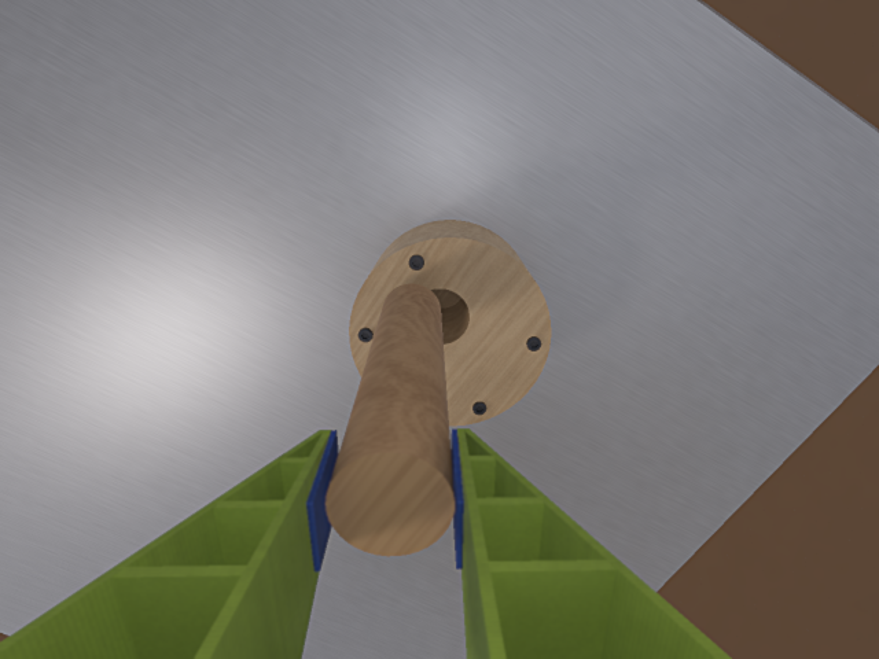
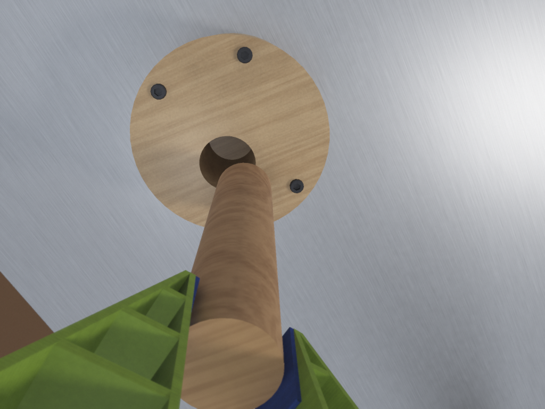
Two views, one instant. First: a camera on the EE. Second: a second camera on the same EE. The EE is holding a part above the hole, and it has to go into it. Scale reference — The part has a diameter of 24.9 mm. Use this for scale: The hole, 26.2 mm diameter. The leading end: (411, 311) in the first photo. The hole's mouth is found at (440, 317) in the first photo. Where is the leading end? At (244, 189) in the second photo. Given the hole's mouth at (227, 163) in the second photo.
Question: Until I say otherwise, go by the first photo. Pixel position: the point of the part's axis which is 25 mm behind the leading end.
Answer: (409, 332)

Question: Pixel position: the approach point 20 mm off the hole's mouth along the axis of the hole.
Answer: (439, 333)

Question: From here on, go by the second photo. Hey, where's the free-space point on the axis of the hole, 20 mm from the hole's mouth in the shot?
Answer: (225, 177)

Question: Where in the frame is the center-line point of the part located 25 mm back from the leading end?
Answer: (242, 208)

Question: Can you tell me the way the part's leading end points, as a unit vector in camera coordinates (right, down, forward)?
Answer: [-0.02, -0.35, 0.94]

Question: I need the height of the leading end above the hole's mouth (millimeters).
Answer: 6.3 mm

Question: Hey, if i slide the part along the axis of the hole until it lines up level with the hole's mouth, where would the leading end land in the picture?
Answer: (244, 184)

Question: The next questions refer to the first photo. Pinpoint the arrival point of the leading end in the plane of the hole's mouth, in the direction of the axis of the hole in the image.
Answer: (412, 307)

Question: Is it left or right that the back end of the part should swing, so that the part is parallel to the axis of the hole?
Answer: left

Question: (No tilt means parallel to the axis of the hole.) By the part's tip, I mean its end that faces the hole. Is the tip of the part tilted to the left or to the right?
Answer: The tip is tilted to the left.

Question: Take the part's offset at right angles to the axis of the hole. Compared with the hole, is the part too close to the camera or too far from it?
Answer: Too close

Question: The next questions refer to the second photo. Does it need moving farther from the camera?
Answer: No.
